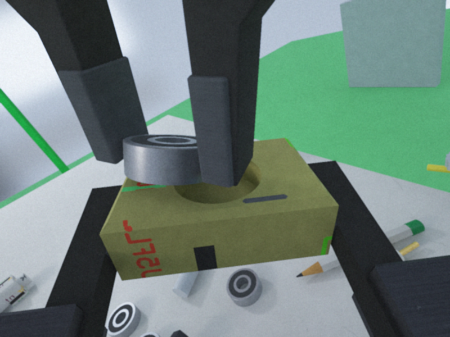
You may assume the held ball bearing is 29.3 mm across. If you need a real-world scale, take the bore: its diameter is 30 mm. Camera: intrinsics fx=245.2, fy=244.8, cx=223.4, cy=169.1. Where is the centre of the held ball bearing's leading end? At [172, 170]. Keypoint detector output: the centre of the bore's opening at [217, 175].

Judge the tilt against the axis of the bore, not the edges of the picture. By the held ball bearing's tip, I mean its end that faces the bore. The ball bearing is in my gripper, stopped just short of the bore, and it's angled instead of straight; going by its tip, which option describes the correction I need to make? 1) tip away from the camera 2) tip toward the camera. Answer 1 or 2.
1

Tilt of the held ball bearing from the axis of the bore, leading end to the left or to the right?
left

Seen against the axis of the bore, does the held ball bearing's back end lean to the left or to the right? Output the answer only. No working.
right

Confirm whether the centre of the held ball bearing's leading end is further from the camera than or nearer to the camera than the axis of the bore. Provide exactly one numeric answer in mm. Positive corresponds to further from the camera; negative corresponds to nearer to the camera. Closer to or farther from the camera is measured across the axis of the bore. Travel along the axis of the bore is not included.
-0.2

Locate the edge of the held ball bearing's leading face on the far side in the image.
[172, 160]

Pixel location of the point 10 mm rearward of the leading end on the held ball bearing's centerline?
[173, 140]

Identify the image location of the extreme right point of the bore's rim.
[259, 168]

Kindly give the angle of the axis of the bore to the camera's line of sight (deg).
57.3°

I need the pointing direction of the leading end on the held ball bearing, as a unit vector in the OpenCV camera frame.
[-0.06, 0.96, 0.26]

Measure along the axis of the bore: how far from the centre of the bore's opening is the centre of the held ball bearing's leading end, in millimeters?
4.8 mm

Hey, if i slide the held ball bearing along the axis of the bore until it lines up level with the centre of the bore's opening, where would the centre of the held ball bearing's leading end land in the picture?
[175, 183]

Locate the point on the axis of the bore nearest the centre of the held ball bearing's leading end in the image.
[215, 163]
